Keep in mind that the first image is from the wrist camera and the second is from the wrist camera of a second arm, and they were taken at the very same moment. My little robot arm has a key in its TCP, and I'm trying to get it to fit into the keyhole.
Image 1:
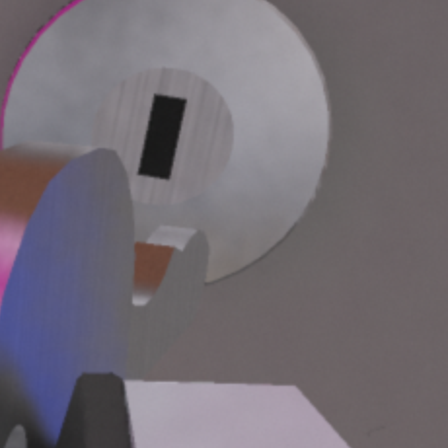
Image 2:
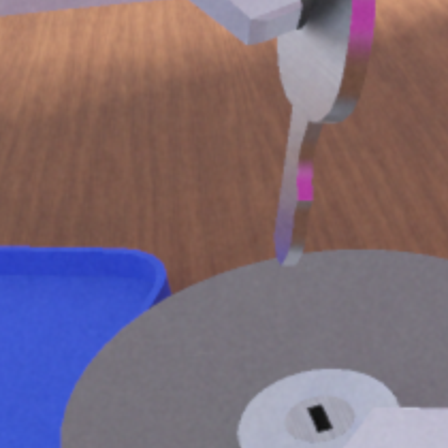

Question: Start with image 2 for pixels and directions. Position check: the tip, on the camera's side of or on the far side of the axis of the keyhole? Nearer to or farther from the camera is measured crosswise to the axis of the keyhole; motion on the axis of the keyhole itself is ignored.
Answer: far side
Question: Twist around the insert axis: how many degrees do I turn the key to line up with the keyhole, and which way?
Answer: 6°, clockwise
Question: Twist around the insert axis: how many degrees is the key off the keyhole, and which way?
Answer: 6°, counterclockwise
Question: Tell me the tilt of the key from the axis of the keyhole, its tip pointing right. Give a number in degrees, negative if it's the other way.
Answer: -16
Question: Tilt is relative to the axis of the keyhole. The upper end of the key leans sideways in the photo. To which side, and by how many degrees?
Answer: Right, 16°
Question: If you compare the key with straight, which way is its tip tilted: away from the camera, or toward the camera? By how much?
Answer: Toward the camera, 3 degrees
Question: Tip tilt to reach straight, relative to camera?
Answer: 3° away from the camera.
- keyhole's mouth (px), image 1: (162, 137)
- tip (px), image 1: (190, 260)
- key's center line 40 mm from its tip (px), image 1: (28, 410)
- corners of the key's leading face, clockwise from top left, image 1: (174, 243), (209, 248), (206, 277), (171, 272)
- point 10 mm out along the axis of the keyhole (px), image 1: (168, 155)
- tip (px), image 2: (286, 262)
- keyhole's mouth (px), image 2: (319, 418)
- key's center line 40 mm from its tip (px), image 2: (322, 28)
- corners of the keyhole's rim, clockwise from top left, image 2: (306, 408), (322, 403), (333, 429), (317, 433)
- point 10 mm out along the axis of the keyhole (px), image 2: (313, 378)
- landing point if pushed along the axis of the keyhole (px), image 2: (309, 408)
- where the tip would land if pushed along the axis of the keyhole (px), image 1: (164, 175)
